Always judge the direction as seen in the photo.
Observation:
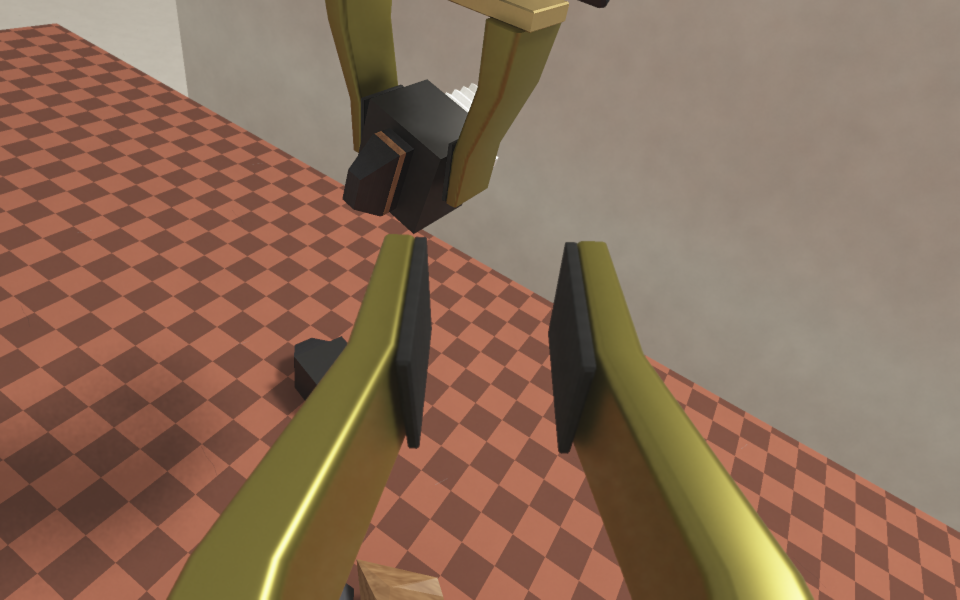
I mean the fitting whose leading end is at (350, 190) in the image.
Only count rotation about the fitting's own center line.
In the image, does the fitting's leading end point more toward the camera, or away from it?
toward
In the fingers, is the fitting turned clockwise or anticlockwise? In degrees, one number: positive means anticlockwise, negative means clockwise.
-13.6
